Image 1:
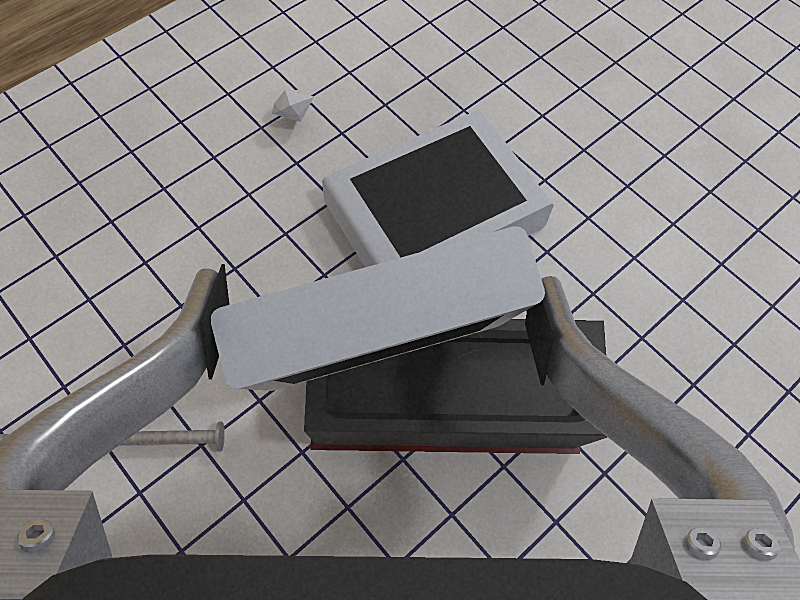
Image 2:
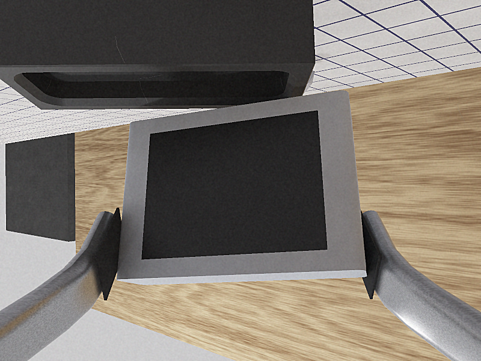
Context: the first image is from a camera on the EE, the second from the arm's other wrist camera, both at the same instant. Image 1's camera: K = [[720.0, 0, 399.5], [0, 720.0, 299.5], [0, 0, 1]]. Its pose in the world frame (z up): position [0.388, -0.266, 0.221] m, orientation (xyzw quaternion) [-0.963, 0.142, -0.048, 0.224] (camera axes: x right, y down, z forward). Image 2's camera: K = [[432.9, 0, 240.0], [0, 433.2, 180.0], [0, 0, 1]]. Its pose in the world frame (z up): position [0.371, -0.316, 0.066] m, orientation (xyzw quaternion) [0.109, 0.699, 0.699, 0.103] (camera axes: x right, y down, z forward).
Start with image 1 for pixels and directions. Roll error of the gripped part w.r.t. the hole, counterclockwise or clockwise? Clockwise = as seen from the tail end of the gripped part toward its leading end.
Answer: counterclockwise

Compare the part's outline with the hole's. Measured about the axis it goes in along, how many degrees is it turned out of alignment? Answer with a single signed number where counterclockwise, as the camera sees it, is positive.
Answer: +17 degrees

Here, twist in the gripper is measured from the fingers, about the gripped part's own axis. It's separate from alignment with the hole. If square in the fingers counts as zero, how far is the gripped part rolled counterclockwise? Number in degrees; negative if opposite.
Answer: 17

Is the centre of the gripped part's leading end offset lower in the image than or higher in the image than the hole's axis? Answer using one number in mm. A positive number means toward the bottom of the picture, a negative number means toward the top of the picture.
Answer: -11

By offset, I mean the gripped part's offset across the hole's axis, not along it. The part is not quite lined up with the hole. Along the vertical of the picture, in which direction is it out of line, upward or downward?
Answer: Upward

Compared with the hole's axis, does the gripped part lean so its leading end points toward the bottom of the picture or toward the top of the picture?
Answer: up
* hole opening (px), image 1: (458, 374)
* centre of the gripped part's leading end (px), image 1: (378, 328)
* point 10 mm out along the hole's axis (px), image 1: (462, 366)
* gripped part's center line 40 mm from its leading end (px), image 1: (379, 310)
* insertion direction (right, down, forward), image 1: [-0.03, 0.28, 0.96]
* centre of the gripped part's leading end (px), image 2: (237, 119)
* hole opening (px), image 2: (160, 90)
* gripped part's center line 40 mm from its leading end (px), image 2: (238, 252)
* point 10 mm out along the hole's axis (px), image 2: (159, 124)
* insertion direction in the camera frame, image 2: [-0.01, -0.98, 0.17]
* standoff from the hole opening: 5 mm
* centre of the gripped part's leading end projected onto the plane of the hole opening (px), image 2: (237, 103)
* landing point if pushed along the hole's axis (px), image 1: (378, 332)
